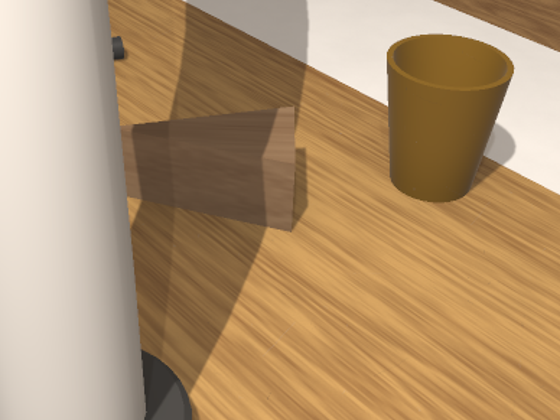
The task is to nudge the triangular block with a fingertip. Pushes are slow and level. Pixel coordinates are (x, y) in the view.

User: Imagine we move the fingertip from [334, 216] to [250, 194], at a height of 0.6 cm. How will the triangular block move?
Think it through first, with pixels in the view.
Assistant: In the view, it goes mostly left.
The center of mass is at [232, 165]. Projected to the push's height, it's at [232, 189].
The push's line passes through the center of mass.
Pushing left, through the center of mass, slides it with almost no turn.
Answer: It slides along with almost no turn.
